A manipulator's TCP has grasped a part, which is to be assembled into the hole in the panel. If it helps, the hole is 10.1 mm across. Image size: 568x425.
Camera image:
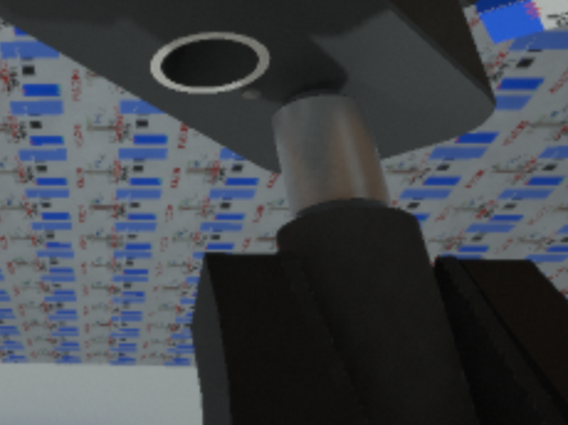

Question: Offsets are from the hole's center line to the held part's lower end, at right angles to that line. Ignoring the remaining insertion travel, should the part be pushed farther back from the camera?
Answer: No.

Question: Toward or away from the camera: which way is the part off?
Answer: Away from the camera

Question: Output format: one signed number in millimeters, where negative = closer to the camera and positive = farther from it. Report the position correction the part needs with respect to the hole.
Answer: -9.0

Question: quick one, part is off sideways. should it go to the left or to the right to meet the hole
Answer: to the left

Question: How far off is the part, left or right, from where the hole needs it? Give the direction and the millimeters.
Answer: 10.0 mm right

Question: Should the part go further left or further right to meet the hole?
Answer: left
